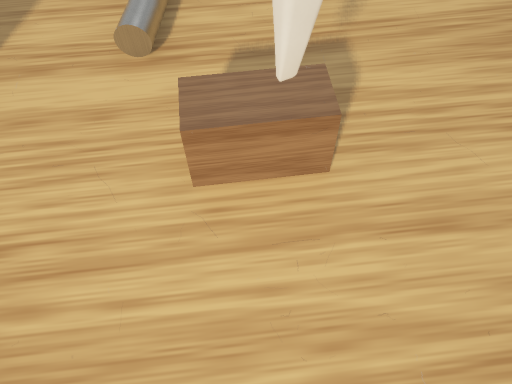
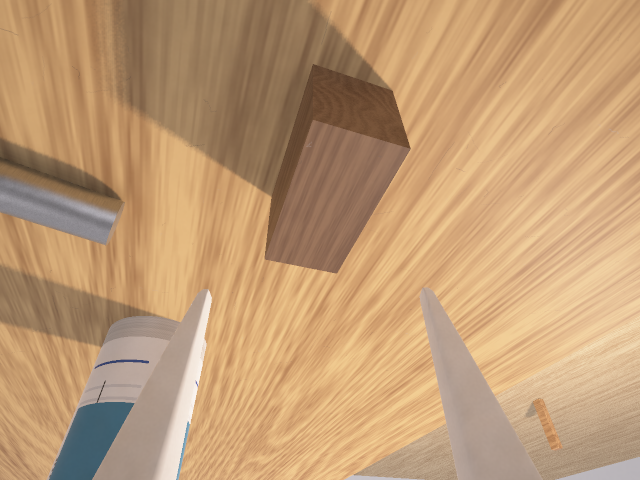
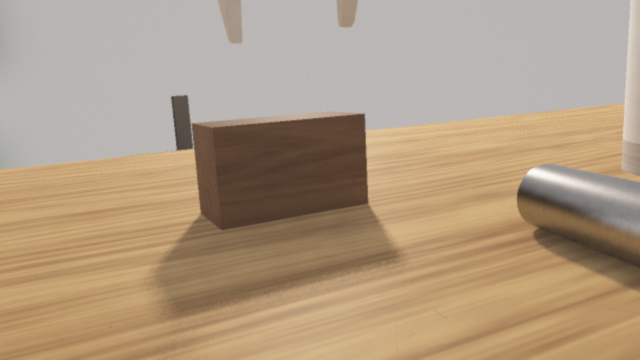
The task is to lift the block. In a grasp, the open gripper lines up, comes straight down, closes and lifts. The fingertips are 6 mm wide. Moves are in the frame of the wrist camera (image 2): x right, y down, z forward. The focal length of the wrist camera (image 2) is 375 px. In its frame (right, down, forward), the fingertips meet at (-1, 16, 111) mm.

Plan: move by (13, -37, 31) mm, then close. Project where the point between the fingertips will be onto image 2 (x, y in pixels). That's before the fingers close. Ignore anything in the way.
(350, 183)

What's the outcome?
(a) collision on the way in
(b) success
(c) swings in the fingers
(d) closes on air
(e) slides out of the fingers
b
